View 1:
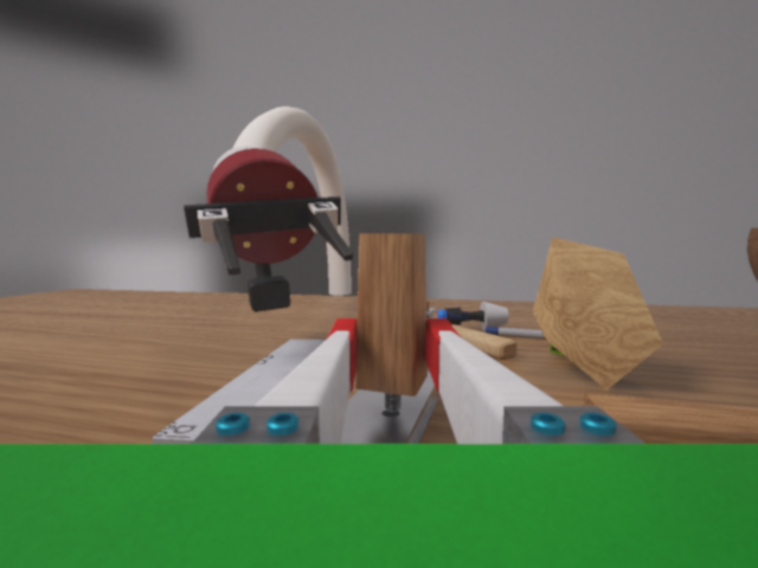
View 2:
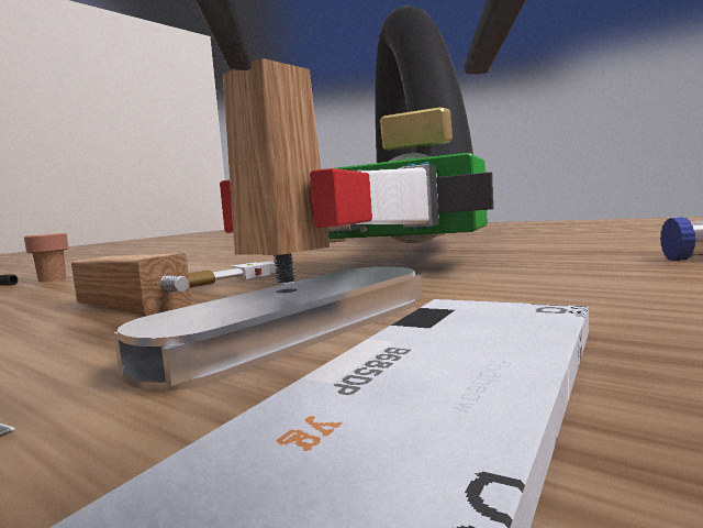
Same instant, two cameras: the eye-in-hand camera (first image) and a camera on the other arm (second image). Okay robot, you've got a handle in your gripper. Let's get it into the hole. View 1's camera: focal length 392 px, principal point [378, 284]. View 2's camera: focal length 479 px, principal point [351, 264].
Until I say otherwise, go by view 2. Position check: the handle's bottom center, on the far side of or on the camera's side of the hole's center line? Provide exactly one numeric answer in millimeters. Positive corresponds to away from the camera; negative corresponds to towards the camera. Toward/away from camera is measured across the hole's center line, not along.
1.5
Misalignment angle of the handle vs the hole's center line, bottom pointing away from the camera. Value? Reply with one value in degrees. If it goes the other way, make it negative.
-1
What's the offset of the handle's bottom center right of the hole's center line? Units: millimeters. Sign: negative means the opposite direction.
-0.3
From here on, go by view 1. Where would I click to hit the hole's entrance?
[390, 413]
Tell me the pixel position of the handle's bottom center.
[392, 407]
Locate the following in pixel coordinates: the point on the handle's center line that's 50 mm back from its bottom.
[393, 301]
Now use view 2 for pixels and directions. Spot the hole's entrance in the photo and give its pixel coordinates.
[286, 290]
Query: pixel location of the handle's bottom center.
[285, 282]
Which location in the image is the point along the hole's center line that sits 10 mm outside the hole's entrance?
[284, 265]
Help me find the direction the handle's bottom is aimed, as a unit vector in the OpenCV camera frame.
[0.07, 0.99, 0.11]
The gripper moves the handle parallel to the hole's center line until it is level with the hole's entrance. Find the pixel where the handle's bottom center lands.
[286, 290]
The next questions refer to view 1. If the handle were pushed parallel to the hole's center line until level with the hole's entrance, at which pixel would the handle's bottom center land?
[392, 414]
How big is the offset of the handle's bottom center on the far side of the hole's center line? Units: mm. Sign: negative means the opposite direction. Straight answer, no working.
-1.1
